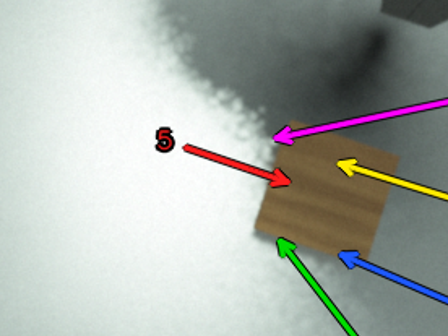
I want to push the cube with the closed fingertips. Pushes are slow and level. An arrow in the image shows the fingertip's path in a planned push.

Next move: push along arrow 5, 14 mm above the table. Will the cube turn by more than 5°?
No.
